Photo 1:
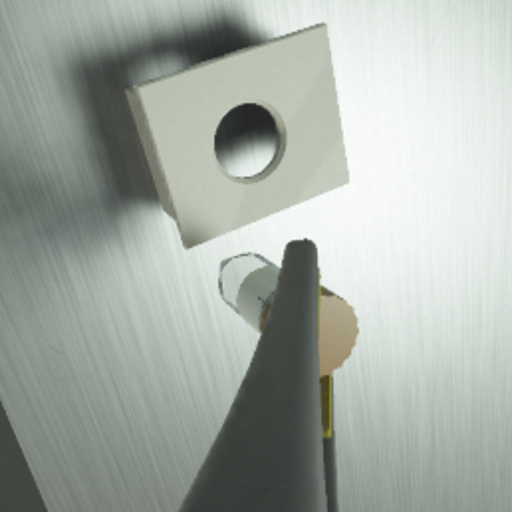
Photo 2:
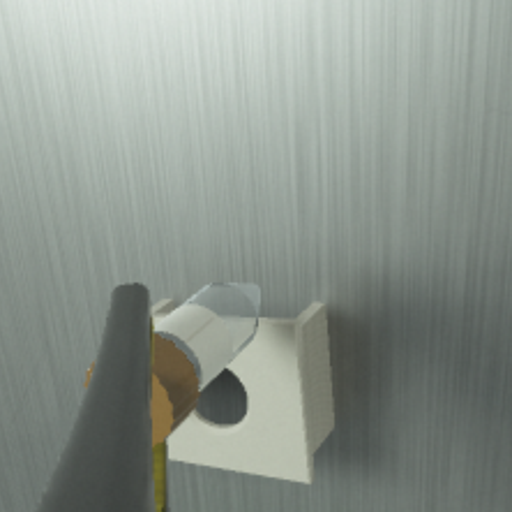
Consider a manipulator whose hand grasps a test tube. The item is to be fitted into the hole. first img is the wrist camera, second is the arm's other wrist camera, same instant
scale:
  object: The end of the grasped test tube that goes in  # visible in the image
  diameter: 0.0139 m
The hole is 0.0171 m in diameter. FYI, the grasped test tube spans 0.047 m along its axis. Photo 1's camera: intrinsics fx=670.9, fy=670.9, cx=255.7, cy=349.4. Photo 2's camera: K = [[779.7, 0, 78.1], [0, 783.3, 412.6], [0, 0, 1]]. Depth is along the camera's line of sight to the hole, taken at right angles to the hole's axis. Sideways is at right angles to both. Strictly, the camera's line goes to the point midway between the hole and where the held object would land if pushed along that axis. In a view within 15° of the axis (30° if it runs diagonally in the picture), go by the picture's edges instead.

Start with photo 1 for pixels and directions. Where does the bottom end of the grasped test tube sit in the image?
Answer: (225, 265)
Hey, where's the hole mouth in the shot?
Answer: (249, 142)
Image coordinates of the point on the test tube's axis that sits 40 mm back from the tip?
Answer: (303, 325)
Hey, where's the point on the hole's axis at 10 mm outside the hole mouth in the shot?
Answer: (268, 150)
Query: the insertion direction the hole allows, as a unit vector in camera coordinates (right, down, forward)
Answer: [-0.42, -0.43, 0.80]
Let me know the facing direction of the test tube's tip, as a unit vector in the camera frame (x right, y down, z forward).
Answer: [-0.42, -0.40, 0.82]
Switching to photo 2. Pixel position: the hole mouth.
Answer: (211, 397)
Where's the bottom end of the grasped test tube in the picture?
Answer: (253, 291)
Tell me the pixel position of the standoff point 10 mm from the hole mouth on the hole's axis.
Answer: (190, 418)
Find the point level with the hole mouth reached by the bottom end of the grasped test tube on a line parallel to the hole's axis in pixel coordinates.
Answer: (255, 289)
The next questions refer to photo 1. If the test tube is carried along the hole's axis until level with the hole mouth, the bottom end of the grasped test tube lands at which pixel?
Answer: (224, 264)
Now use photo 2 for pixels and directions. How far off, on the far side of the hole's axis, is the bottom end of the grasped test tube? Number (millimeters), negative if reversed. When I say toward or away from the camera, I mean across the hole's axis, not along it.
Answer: -27.4
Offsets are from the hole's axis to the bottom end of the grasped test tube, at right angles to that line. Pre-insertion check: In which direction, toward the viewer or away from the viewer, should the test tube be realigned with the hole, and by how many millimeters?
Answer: Away from the viewer, 27.4 mm
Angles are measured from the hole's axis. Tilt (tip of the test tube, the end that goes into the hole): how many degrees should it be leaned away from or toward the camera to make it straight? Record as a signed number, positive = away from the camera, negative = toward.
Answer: 1.6°
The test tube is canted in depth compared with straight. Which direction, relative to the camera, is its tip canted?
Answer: Toward the camera
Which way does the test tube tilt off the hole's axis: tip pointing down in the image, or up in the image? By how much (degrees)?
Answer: Up, 1.3°
